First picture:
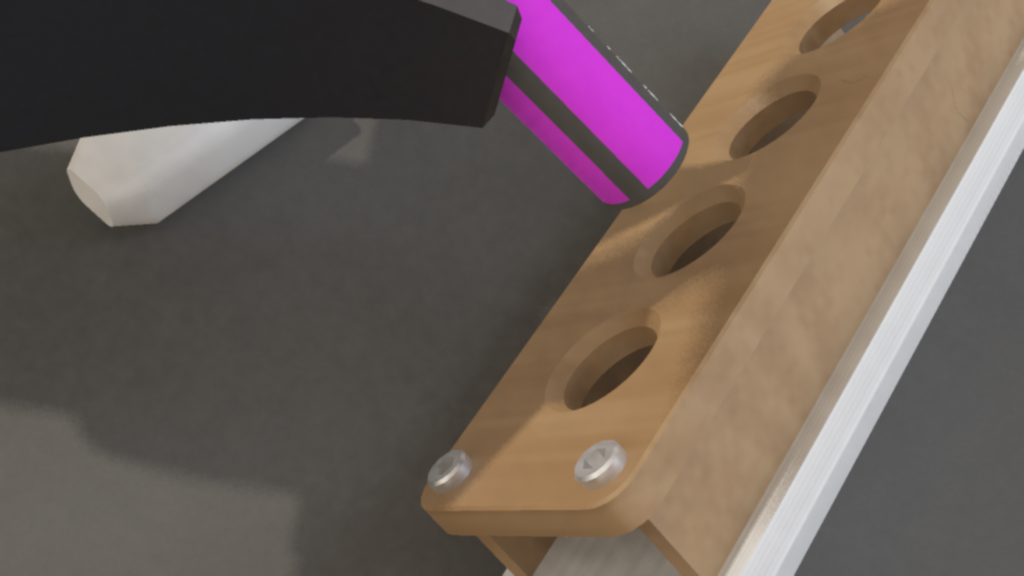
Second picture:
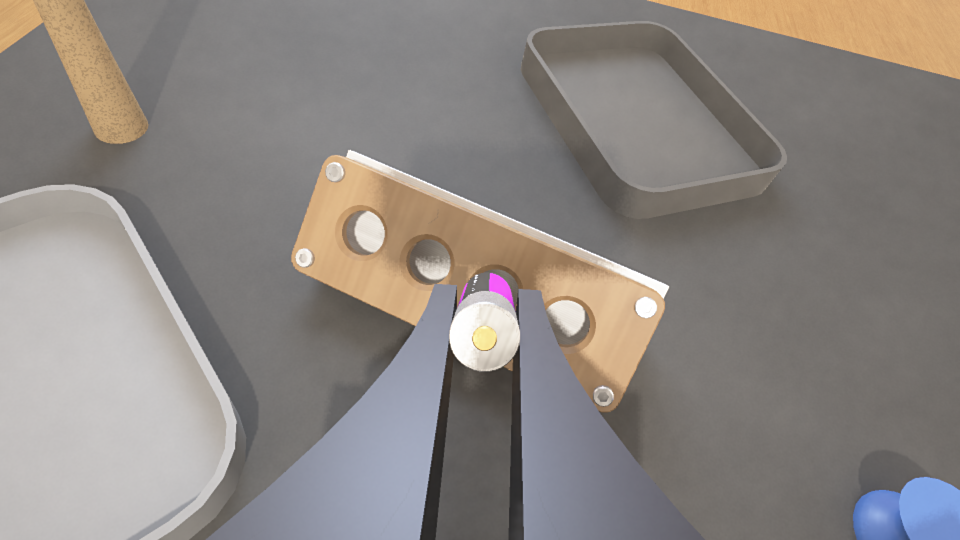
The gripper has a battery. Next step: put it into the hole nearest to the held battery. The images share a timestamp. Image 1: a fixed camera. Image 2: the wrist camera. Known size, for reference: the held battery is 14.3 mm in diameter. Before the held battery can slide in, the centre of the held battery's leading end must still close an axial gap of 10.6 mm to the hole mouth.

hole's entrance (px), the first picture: (688, 230)
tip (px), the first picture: (646, 168)
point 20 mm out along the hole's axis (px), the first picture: (599, 119)
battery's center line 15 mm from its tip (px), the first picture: (574, 94)
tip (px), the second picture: (487, 296)
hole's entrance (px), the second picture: (494, 293)
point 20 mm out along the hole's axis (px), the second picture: (483, 304)
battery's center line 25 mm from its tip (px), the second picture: (486, 313)
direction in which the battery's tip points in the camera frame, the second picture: [0.02, -0.12, 0.99]
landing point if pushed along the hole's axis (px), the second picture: (493, 291)
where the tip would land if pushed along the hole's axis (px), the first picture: (692, 226)

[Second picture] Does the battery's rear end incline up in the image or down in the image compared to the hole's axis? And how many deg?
0.5° down

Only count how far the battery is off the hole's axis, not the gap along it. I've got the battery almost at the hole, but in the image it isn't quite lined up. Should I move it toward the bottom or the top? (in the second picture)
bottom

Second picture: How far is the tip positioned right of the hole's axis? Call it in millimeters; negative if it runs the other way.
-0.6
